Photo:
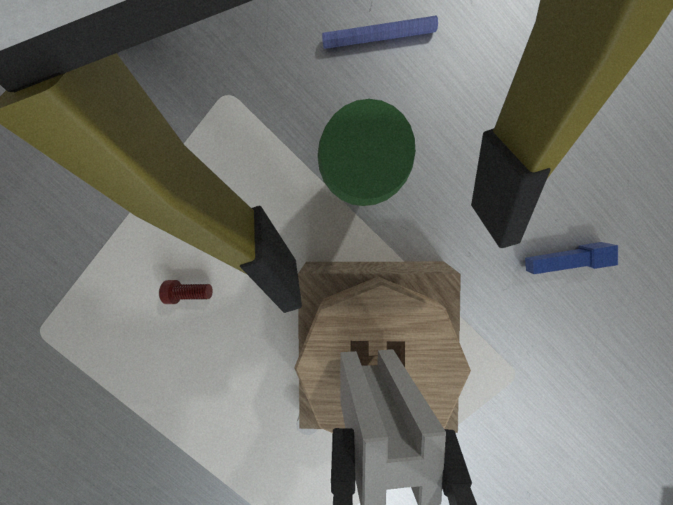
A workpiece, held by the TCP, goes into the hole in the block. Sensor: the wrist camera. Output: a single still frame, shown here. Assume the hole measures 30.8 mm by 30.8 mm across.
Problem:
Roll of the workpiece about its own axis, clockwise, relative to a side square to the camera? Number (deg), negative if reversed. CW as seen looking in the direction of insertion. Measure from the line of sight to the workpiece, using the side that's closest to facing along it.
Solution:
20
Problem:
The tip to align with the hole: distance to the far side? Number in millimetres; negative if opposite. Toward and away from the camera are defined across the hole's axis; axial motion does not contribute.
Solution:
-1
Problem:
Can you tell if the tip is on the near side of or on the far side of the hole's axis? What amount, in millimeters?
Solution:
1 mm to the far side
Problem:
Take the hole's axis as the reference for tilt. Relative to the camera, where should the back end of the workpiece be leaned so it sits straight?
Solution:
Toward the camera
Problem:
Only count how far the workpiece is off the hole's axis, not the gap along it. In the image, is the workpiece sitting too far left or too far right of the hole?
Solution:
Left
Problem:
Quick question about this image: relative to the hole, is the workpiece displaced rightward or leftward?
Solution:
It's displaced leftward.
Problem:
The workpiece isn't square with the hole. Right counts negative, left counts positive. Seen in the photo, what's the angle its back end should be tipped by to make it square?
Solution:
9°
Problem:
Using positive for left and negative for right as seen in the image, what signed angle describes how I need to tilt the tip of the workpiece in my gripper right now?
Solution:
-9°
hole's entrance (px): x=377, y=367
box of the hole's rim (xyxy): [350, 340, 405, 394]
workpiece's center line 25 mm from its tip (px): x=377, y=404
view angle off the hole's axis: 24°
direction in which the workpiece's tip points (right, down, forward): [-0.12, -0.15, 0.98]
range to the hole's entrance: 18.4 cm
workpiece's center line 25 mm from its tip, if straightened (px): x=368, y=399
